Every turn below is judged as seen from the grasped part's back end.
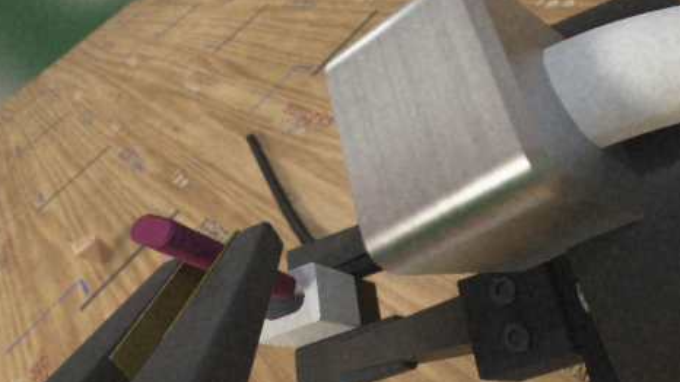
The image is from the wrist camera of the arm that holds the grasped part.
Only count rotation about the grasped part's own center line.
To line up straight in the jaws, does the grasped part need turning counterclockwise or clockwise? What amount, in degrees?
counterclockwise, 30 deg
